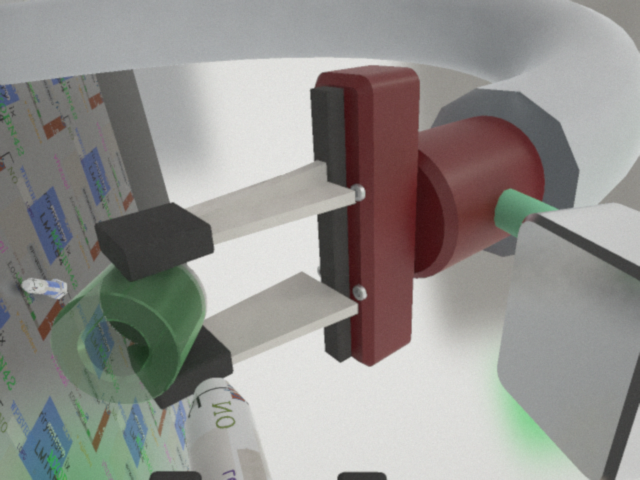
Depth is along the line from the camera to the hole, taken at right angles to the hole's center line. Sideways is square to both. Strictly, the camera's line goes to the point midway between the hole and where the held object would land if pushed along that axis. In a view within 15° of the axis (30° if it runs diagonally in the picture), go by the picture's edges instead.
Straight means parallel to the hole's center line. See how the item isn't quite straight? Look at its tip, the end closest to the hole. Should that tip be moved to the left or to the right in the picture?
Right

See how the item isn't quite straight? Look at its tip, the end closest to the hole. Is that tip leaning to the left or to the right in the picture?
Left

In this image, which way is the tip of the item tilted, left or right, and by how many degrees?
Left, 23.6 degrees

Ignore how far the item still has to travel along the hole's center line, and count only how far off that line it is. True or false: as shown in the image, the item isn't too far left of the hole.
True

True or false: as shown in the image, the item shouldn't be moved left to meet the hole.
False
